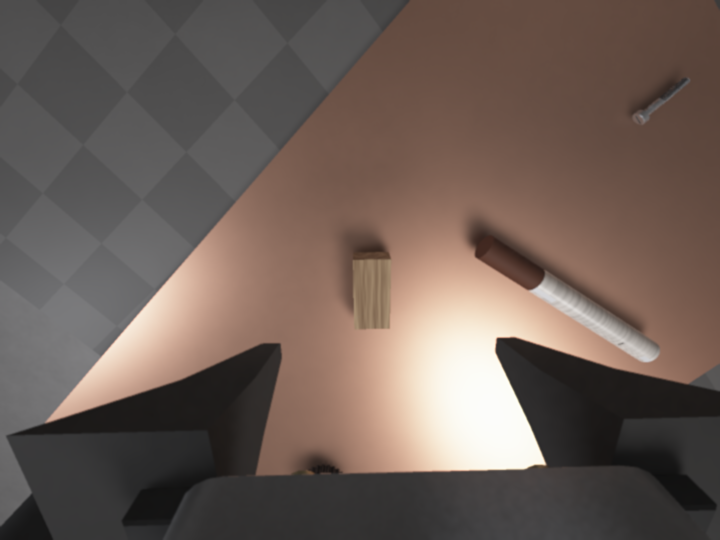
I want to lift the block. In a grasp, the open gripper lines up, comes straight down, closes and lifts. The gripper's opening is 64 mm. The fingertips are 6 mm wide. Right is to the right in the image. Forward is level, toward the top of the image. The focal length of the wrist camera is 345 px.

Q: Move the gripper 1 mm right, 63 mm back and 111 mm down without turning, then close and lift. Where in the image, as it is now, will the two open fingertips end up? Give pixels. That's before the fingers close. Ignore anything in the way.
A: (325, 340) and (421, 338)

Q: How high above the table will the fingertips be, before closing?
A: 8 mm

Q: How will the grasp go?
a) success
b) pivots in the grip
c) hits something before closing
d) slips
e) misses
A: e

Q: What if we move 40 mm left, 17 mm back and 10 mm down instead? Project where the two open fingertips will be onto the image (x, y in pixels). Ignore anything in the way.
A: (172, 378) and (360, 373)

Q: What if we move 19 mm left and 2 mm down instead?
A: (219, 346) and (429, 340)
